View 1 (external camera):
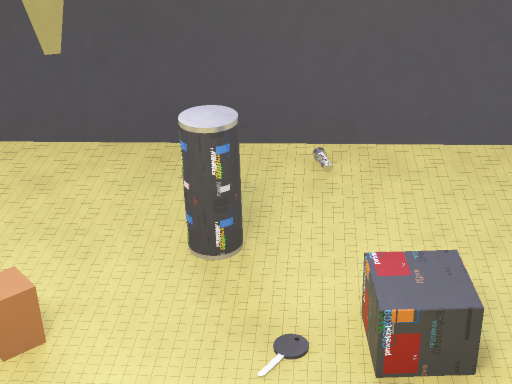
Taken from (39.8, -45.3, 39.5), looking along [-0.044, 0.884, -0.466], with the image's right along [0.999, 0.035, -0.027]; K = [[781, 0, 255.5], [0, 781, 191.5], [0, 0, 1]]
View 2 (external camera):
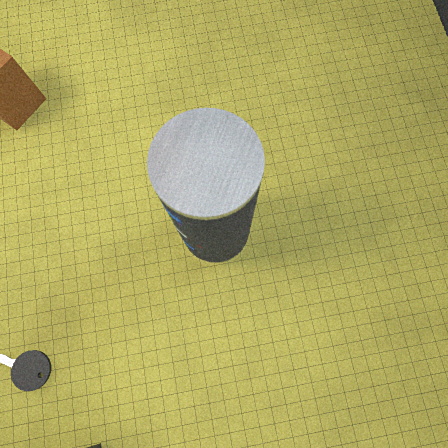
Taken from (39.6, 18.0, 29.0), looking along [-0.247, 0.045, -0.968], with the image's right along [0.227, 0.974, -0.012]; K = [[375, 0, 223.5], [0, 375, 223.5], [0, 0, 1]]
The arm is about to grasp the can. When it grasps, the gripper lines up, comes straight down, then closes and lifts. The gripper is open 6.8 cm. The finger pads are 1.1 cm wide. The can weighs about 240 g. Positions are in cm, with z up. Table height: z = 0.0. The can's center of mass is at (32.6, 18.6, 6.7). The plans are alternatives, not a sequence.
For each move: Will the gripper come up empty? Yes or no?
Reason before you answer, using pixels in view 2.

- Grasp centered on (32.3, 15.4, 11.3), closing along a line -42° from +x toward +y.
Open fingertips: (107, 244) and (179, 132)
Their height above the table: 11.3 cm
Way in: a finger hits the can at (182, 113).
Answer: Yes

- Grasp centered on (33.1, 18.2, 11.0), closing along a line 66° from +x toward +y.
Open fingertips: (138, 180) and (269, 203)
Their height above the table: 11.0 cm
Way in: clear.
The fingers overlap it by 2.4 cm from their tips.
Width at the pads: 5.2 cm
Once gripped, the pads press on it head-on.
Weight: about 240 g
Center of mass: (212, 204), 0.7 cm horizontally from the middle of where it's gripped
The pads can hold that.
Answer: No

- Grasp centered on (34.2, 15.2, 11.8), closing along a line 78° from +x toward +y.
Open fingertips: (72, 221) and (215, 218)
Their height above the table: 11.8 cm
Way in: a finger hits the can at (216, 215).
Answer: Yes
